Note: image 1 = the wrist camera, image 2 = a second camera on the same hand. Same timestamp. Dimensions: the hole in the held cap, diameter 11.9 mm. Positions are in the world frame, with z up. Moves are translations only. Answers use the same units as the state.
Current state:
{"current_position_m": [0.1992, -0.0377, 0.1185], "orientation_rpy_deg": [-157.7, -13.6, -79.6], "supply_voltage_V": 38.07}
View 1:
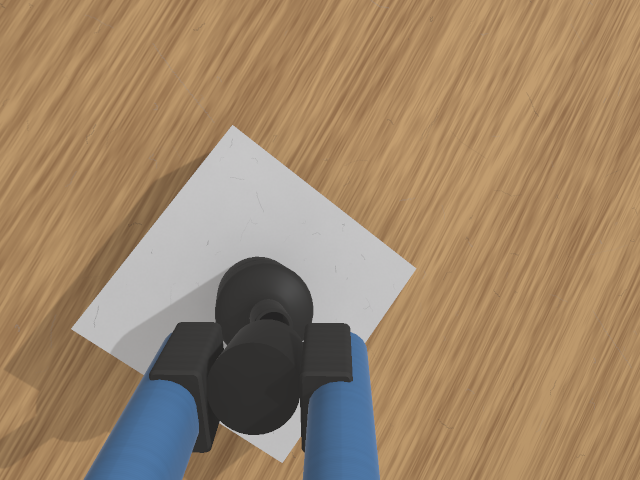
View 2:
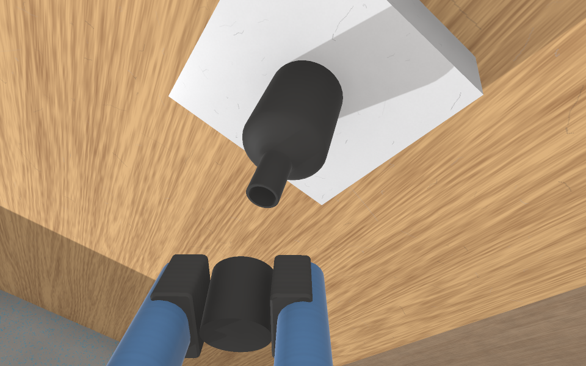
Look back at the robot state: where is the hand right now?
[0.1992, -0.0377, 0.1185]
